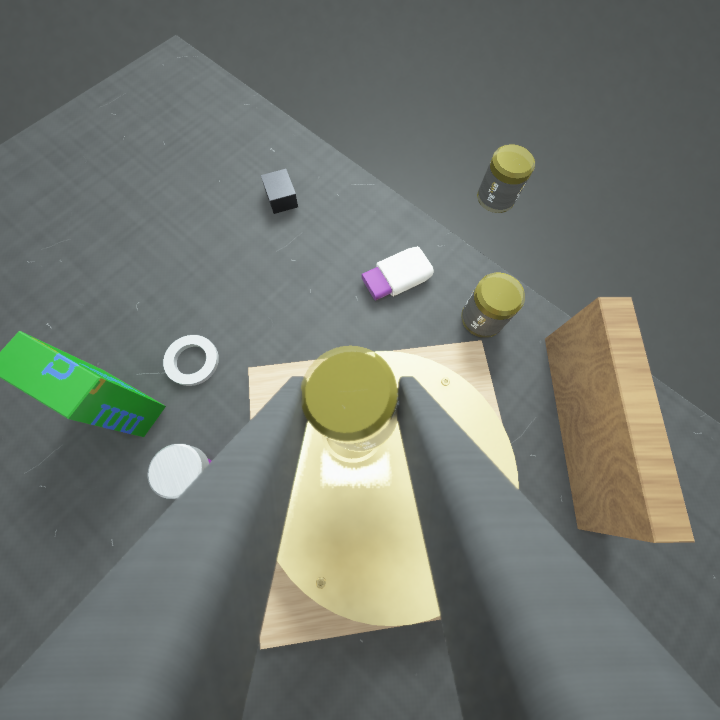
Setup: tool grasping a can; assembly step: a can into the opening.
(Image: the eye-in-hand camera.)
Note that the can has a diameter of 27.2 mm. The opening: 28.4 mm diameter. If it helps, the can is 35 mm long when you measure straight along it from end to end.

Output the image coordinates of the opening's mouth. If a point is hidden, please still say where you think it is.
(352, 430)
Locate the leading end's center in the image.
(361, 413)
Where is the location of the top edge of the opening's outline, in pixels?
(353, 403)
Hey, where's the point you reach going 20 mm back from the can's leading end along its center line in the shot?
(354, 401)
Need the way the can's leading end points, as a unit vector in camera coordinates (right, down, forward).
[0.11, 0.30, 0.95]
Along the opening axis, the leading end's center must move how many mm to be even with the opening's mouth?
Can't tell exactly from nearly end-on: roughly 51 to 71 mm. A look from the side would settle it.
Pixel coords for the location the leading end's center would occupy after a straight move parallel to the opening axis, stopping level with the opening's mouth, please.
(358, 435)
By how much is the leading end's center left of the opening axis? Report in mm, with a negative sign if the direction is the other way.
-3.0
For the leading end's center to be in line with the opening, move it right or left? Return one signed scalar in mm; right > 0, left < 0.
-3.0
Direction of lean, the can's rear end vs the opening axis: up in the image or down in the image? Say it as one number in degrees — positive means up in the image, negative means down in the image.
0
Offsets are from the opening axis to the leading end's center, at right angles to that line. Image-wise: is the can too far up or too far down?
Too far down
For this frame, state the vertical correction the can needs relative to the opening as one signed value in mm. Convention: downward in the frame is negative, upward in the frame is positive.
+2.9 mm
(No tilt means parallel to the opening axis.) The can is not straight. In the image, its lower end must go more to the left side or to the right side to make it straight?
left
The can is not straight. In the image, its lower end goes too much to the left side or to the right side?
right
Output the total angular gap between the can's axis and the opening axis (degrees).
7
